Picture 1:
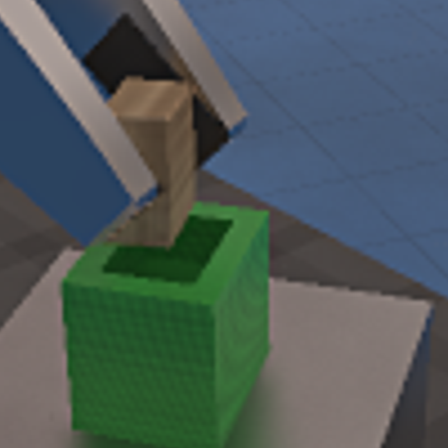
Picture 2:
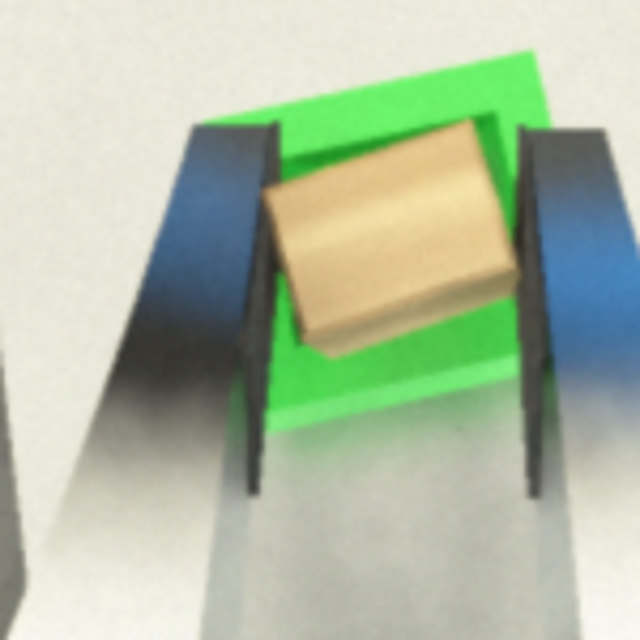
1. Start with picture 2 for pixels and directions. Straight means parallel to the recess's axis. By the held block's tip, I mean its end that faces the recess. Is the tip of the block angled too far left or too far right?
Too far right
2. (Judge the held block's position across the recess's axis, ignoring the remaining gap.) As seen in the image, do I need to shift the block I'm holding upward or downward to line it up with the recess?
upward
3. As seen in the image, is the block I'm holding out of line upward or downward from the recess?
downward
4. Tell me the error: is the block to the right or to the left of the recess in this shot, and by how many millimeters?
To the right, 1 millimeter
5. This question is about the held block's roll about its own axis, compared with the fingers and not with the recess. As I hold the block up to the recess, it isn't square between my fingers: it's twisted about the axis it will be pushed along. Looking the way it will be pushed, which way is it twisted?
Counterclockwise
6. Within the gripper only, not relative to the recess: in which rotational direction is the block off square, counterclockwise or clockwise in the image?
Counterclockwise
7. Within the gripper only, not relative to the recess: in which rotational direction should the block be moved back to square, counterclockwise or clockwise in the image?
Clockwise
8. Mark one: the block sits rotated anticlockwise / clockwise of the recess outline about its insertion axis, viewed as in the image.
anticlockwise
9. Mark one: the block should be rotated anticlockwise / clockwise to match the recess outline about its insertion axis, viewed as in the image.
clockwise
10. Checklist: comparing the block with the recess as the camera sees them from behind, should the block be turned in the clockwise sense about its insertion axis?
Yes
